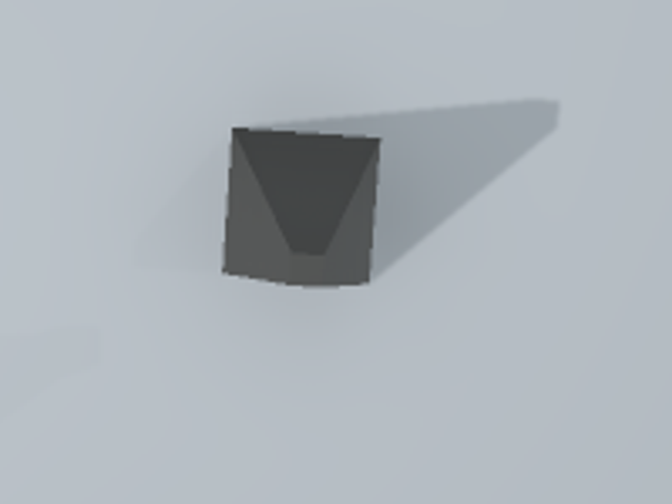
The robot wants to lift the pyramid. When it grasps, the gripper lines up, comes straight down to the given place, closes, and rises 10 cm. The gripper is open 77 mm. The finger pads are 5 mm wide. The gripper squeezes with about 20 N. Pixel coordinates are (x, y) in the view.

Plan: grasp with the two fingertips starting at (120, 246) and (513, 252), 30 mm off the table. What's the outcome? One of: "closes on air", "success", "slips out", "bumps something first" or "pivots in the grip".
success
